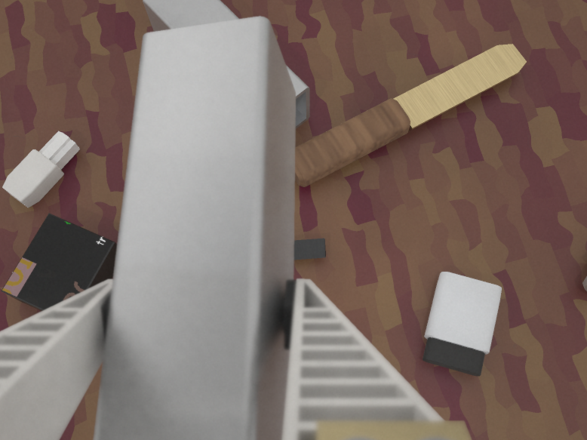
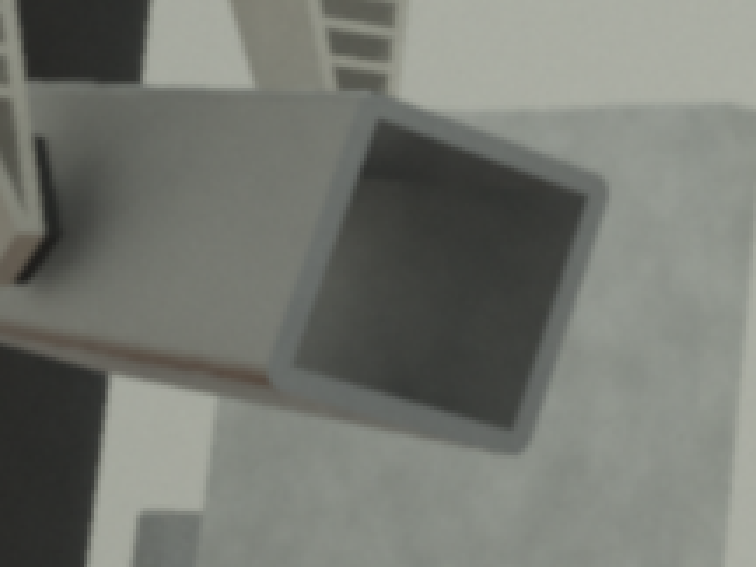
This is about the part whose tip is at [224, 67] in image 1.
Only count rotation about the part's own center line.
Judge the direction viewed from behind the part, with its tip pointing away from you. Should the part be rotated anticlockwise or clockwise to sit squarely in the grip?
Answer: clockwise
